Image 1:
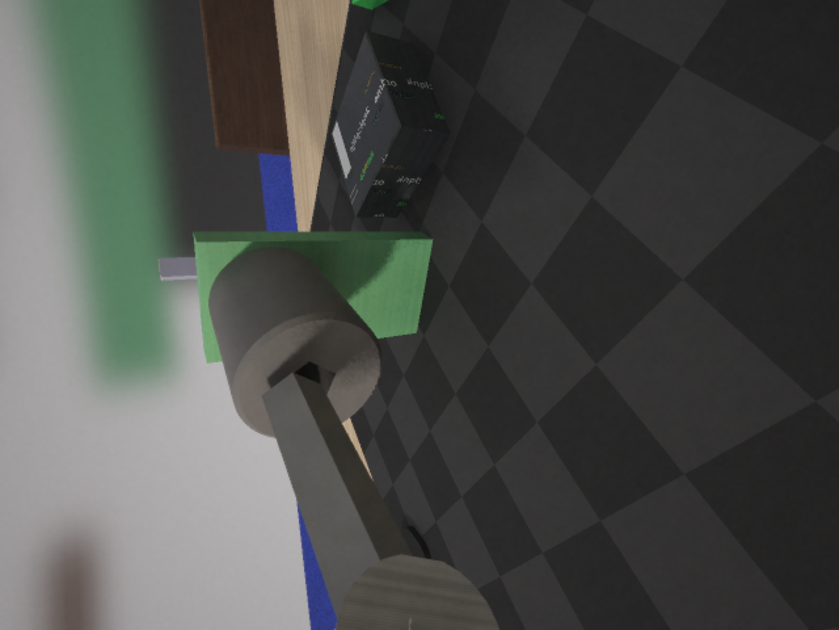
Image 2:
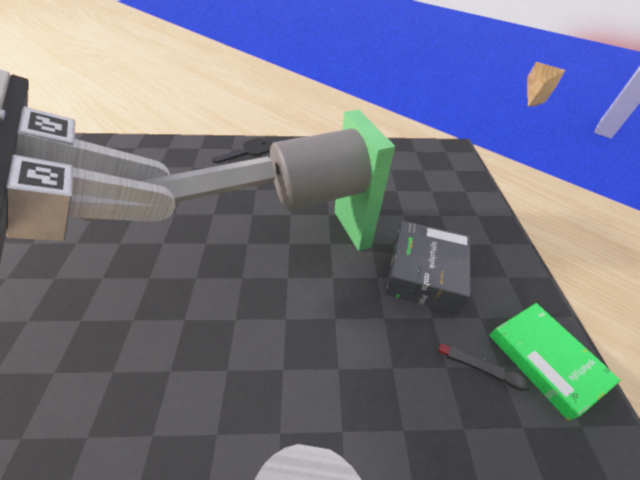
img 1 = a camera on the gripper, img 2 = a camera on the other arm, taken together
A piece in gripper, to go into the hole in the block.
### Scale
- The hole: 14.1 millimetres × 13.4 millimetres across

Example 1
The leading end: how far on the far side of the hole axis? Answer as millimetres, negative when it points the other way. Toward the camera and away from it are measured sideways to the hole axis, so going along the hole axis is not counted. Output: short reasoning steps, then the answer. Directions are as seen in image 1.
Image 1: leading end at [292, 397], hole at [308, 386]
Image 2: leading end at [271, 169], hole at [278, 174]
Let g be the gap along the axis, d the offset away from image 1's camera, and s the offset to the right in image 1
s ≈ -4.4 mm
In image 1 it looks 0.6 mm out along the axis: 0.65 g + 0.76 d + 0.02 s = 0.6
In image 2 it looks 3.0 mm out along the axis: 0.98 g + 0.19 d + 0.06 s = 3.0
Solving: g = 3.8 mm, d = -2.3 mm
Answer: -2.3

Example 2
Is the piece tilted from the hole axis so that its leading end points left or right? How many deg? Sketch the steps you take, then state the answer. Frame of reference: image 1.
Leading end at [292, 397]
30 mm back along its center line: [334, 496]
If it were straight, that would be at [336, 496]
The difference has a component of 1.4 px left
At about 5.89 px/mm, that's 1.4 / 5.89 = 0.2 mm
Its rear end leans asin(0.2 / 30) = 0° that way
Answer: 0 degrees
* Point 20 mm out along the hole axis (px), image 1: [335, 440]
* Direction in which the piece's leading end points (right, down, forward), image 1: [-0.49, -0.45, 0.74]
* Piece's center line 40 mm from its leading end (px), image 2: [194, 184]
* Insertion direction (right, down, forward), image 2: [0.93, -0.26, 0.27]
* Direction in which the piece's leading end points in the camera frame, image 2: [0.93, -0.26, 0.28]
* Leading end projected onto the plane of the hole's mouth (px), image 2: [278, 167]
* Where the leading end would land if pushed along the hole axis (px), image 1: [288, 388]
